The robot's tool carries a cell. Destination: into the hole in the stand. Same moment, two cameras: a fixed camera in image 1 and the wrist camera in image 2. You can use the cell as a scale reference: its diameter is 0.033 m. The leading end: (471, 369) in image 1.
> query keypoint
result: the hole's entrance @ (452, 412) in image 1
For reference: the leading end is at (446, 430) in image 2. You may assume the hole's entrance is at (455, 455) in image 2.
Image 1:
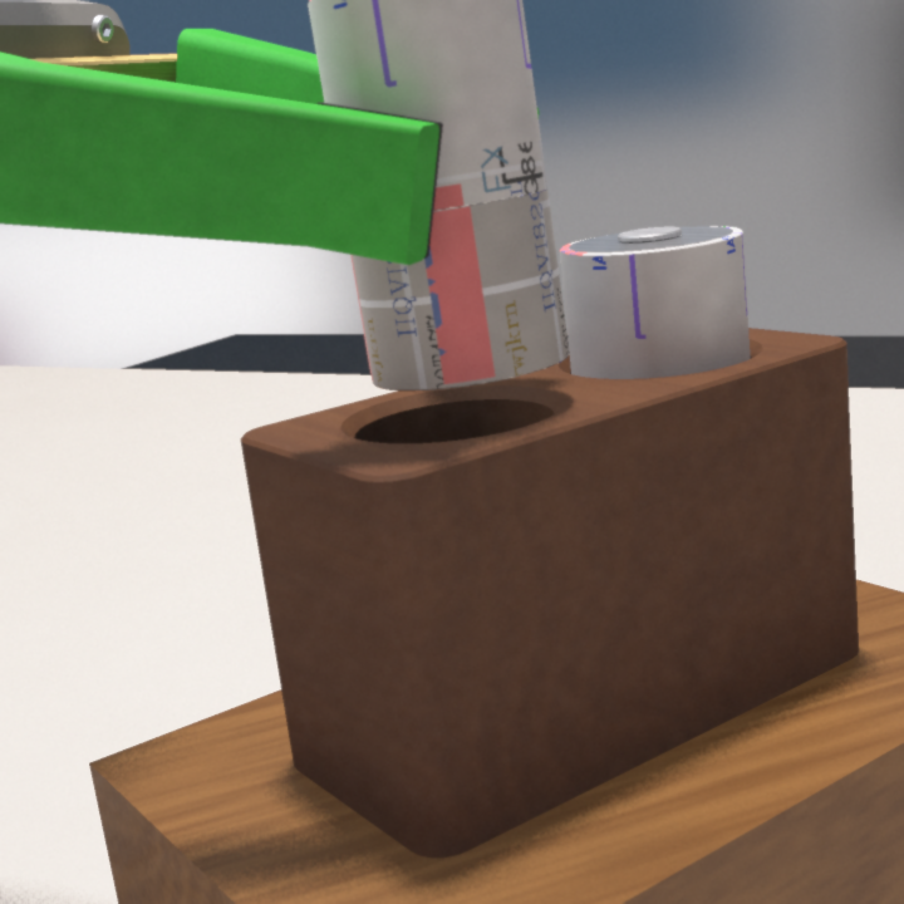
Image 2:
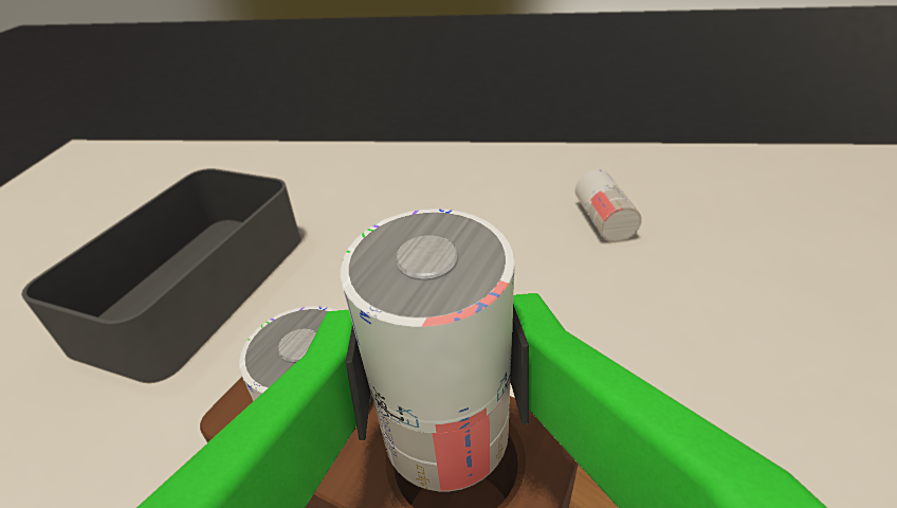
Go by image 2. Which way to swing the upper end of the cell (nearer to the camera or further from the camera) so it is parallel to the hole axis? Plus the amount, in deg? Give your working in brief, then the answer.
If it were straight, the cell would be seen about 33° from end-on
It's seen about 30° from end-on
Its upper end leans 33 - 30 = 3° nearer to the camera, so its leading end points further from the camera
Answer: further, 3 degrees

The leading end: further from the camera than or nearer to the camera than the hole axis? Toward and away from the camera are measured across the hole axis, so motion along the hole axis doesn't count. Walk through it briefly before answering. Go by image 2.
Image 2: leading end at (446, 430), hole at (455, 455)
Image 1: leading end at (471, 369), hole at (452, 412)
Let g be the gap along the axis, d the offset away from image 2's camera, and s the offset to the right in image 2
s ≈ -1.9 mm
In image 2 it looks 6.4 mm out along the axis: 0.51 g + 0.86 d + 0.01 s = 6.4
In image 1 it looks 6.8 mm out along the axis: 0.97 g - 0.1 d - 0.21 s = 6.8
Solving: g = 6.9 mm, d = 3.3 mm
Answer: further

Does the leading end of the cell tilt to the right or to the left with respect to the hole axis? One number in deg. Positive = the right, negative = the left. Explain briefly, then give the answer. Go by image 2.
Leading end at (446, 430)
50 mm back along its center line: (431, 299)
If it were straight, that would be at (434, 291)
The difference has a component of 3.8 px to the left
At about 4.88 px/mm, that's 3.8 / 4.88 = 0.8 mm
Its upper end leans asin(0.8 / 50) = 1° that way, so its leading end points to the right
Answer: 1
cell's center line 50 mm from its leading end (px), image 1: (423, 58)
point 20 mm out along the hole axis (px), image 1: (438, 294)
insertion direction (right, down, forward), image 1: [0.12, 0.96, 0.26]
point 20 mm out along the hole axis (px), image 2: (452, 411)
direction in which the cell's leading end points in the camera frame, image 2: [0.06, 0.75, 0.65]
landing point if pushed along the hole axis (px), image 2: (447, 444)
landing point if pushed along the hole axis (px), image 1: (475, 409)

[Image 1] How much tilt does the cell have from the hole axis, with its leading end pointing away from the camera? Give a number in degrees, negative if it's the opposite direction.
-2

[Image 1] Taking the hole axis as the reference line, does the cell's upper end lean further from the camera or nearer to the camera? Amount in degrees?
further, 2 degrees
